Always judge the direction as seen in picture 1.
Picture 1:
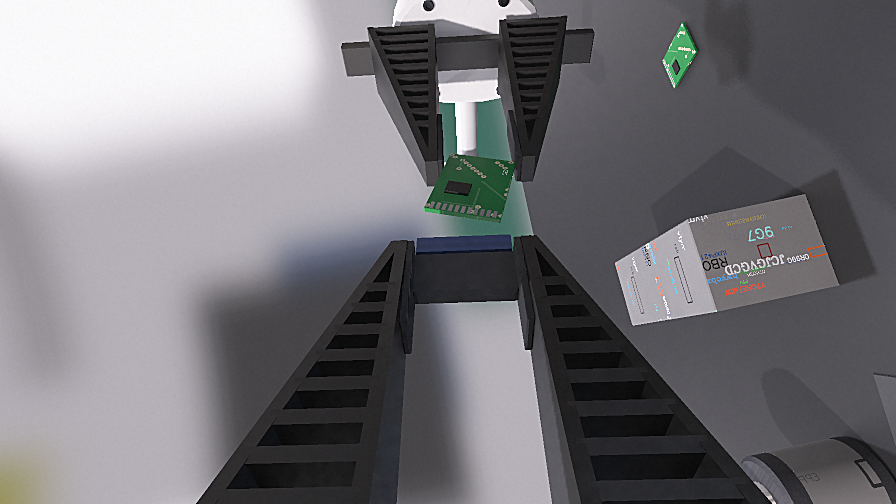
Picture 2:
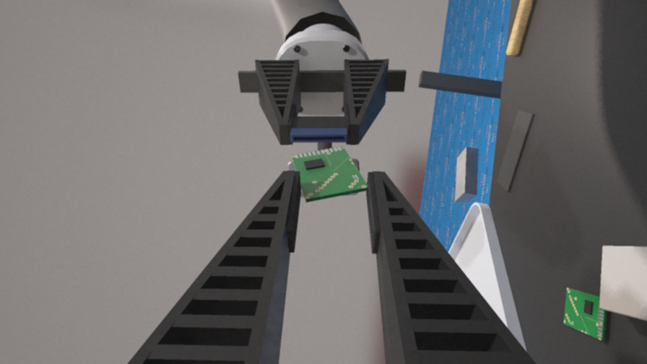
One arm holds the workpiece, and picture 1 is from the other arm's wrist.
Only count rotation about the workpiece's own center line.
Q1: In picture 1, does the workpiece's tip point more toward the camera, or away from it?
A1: Toward
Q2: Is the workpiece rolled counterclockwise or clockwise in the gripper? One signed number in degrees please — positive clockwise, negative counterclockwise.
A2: 4
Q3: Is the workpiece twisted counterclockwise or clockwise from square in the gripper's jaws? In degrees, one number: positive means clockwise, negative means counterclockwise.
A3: 4
